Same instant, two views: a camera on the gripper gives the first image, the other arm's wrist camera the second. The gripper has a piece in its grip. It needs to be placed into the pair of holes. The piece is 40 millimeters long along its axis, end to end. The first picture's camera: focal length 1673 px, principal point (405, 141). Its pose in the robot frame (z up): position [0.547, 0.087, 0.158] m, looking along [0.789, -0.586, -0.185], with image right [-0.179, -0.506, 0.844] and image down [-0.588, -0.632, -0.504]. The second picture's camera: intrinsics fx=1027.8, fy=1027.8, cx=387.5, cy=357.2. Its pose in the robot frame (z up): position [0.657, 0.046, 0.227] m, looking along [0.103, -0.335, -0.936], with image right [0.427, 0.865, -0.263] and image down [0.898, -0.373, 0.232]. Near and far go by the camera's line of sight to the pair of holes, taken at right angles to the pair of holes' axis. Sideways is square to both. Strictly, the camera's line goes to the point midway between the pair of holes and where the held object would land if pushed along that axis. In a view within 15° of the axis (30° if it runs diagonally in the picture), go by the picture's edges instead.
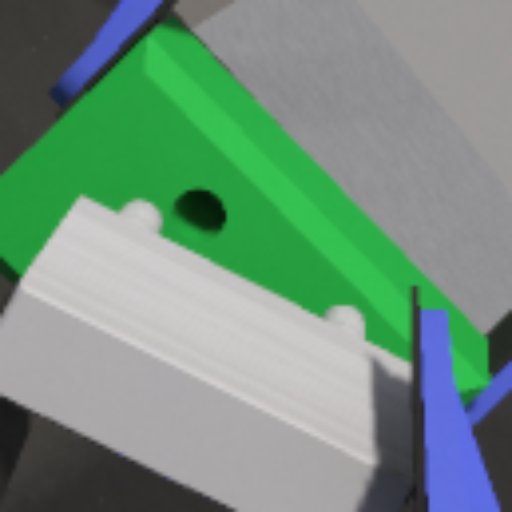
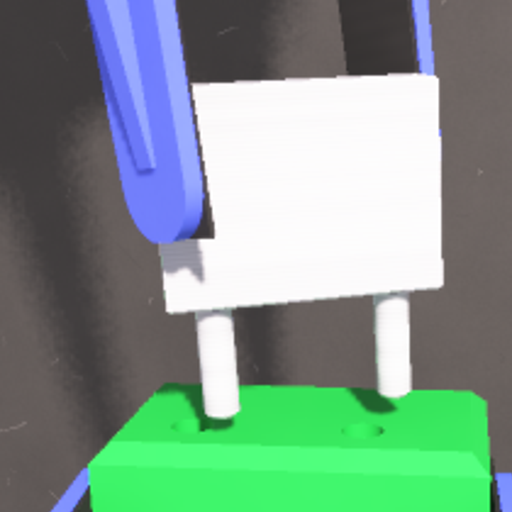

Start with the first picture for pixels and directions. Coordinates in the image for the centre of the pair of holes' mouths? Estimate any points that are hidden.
(276, 294)
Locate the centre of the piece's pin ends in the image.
(242, 272)
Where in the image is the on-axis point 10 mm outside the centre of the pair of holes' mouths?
(264, 326)
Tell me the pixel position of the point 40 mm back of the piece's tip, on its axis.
(195, 433)
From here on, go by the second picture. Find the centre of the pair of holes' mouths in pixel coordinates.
(277, 428)
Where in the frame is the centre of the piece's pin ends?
(310, 404)
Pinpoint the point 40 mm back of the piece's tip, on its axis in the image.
(289, 82)
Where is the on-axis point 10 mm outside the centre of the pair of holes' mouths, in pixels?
(275, 354)
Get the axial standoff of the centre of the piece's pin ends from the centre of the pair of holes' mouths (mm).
3 mm
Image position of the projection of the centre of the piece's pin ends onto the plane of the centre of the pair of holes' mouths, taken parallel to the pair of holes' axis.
(310, 429)
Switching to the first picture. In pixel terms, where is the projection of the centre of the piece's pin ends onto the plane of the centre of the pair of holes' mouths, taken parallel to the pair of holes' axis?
(246, 262)
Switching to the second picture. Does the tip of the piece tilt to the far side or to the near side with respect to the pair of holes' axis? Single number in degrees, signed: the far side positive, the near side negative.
1.3
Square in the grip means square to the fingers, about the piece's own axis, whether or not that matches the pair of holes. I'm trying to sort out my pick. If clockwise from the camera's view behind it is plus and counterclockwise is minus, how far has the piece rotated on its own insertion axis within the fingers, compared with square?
29.3°
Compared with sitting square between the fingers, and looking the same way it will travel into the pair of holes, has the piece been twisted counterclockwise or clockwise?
clockwise
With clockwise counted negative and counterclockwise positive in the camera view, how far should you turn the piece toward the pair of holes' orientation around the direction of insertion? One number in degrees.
-18.1°
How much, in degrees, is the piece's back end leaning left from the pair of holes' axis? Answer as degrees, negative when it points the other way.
2.5
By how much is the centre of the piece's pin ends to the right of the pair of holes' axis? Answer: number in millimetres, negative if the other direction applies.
4
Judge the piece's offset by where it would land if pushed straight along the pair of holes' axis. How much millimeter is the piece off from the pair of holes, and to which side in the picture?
4 mm to the right
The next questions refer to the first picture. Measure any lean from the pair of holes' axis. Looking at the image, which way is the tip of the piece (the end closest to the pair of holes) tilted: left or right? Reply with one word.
left
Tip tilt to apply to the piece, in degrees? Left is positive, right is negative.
-2.7°
